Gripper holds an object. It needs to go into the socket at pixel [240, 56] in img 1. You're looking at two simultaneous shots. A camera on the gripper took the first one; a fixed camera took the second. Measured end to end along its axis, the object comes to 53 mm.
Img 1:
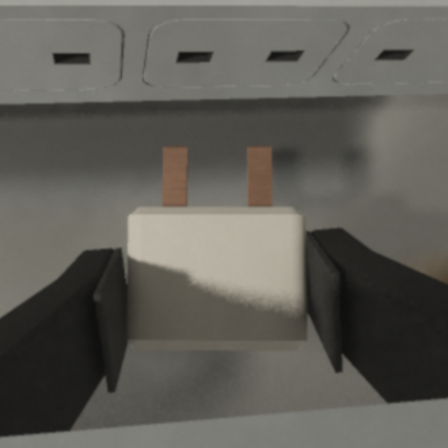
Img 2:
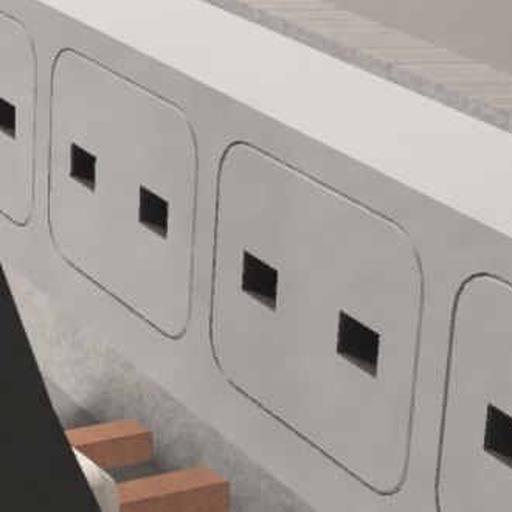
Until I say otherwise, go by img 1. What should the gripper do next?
Tilt the object's rear end 5.2° right, pivoting on its leading end. Twist it 10.3° clockwise, as seen from its rear end. Shift the object 7.8 mm right and 18.4 mm to the near side. Then slide it straight in.
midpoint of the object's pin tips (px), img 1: x=217, y=147
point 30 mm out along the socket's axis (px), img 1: x=252, y=179
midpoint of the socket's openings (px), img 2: x=306, y=310
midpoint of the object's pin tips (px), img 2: x=180, y=462
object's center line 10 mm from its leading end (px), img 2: x=109, y=476
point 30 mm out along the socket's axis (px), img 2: x=104, y=355
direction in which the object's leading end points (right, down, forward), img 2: [0.90, -0.09, 0.43]
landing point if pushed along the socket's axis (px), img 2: x=281, y=435
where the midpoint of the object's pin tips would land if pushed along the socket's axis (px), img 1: x=212, y=89
